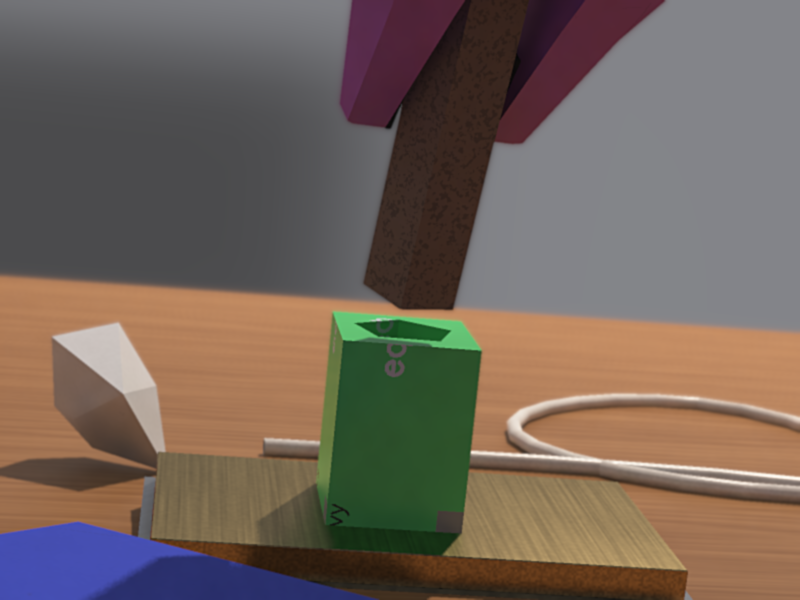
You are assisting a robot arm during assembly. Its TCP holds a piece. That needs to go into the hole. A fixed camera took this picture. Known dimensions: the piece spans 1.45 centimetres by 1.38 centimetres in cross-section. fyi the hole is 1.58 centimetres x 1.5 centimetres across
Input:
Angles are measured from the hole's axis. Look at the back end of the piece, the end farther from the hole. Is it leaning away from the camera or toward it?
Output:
Toward it
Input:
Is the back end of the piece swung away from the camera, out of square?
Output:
No
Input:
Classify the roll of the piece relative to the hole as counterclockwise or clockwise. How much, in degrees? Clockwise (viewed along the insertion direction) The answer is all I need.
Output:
Counterclockwise, 19 deg
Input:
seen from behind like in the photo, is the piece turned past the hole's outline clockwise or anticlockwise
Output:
anticlockwise
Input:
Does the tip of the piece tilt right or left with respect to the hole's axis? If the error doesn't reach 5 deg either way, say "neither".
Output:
Left
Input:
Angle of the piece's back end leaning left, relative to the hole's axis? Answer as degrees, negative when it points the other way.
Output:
-7
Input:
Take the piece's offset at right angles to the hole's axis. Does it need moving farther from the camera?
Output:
Yes.
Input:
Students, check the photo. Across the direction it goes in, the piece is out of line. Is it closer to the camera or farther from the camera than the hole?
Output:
Closer
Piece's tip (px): (411, 291)
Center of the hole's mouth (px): (404, 330)
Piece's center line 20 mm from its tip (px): (439, 171)
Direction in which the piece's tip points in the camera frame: [-0.20, 0.89, 0.40]
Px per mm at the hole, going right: 6.3
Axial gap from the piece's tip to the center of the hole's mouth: 0.7 cm
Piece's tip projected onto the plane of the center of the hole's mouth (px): (406, 339)
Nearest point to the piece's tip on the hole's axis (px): (409, 283)
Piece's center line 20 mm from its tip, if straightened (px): (424, 161)
